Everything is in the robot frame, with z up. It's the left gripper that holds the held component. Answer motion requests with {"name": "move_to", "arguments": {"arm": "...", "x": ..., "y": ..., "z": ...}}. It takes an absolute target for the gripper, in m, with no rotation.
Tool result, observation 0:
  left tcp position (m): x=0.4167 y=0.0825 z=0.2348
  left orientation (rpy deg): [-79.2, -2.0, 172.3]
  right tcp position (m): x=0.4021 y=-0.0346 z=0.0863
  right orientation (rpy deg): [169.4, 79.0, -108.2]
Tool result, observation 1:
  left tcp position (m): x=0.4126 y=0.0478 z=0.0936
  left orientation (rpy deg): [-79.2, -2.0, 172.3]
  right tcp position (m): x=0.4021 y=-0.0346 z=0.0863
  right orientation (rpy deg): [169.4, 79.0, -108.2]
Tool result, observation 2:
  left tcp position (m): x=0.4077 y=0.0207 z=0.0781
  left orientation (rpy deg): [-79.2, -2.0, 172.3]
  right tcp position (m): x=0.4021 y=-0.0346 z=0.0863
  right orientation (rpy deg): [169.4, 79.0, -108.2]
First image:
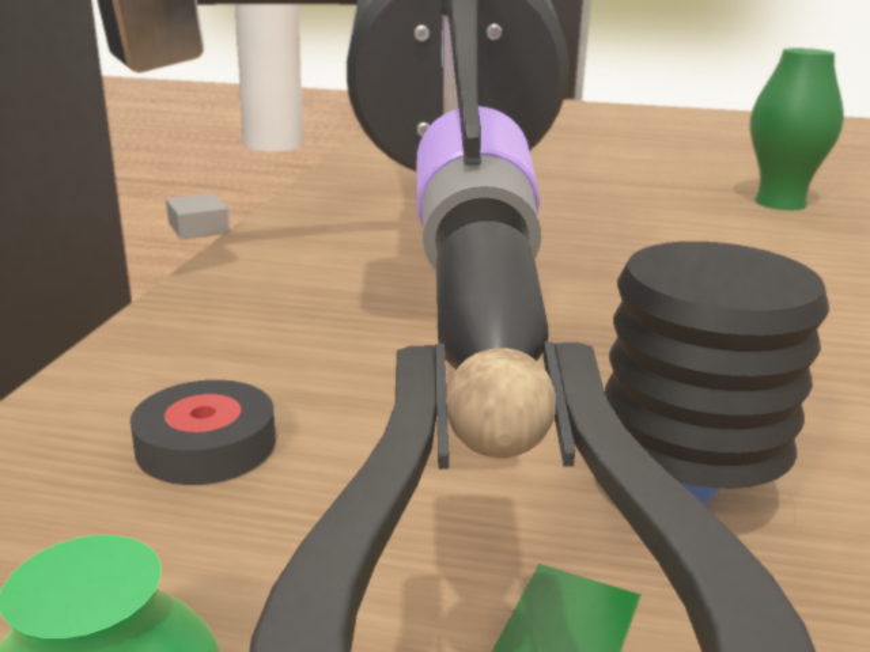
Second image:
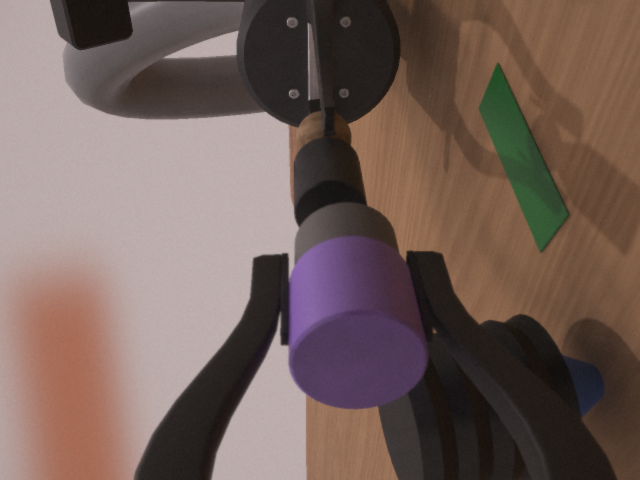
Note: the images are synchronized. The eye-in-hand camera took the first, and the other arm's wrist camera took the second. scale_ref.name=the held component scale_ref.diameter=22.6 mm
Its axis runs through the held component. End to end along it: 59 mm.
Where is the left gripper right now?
x=0.4077 y=0.0207 z=0.0781
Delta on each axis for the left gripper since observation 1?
x=-0.0049 y=-0.0271 z=-0.0155
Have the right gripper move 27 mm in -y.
{"name": "move_to", "arguments": {"arm": "right", "x": 0.4021, "y": -0.0616, "z": 0.0863}}
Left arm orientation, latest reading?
[-79.2, -2.0, 172.3]
